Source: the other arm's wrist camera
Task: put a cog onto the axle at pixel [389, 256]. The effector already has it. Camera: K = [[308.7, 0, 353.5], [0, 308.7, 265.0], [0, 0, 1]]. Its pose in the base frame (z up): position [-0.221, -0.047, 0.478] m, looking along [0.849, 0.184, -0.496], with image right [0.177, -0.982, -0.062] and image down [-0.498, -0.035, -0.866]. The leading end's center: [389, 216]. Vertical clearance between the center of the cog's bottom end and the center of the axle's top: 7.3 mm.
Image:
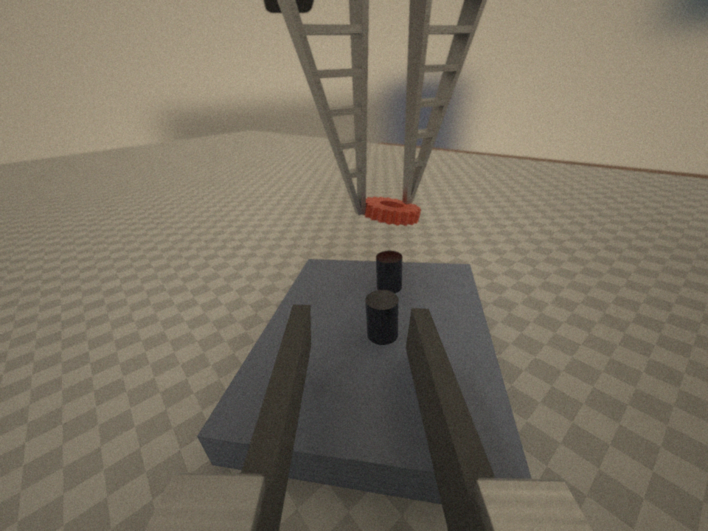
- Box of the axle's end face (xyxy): [375, 250, 402, 263]
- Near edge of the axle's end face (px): [389, 263]
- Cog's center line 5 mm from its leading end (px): [391, 208]
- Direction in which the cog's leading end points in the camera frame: [-0.13, 0.90, 0.42]
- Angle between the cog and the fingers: 12°
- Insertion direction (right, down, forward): [0.06, 0.87, 0.50]
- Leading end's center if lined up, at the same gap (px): [389, 243]
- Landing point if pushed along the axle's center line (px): [389, 227]
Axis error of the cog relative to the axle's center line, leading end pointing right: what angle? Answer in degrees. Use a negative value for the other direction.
-10
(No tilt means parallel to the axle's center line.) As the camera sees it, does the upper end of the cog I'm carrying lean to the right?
Yes
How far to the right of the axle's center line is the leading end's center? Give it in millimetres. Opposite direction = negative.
0
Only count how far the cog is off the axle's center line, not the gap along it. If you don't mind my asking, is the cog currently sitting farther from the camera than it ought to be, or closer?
farther
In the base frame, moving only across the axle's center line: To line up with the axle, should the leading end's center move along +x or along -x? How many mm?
-x, 38 mm
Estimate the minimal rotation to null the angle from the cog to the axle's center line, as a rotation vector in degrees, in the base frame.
[-10, -6, 0]
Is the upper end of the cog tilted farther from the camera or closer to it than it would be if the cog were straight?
farther
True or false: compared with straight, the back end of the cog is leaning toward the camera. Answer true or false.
false
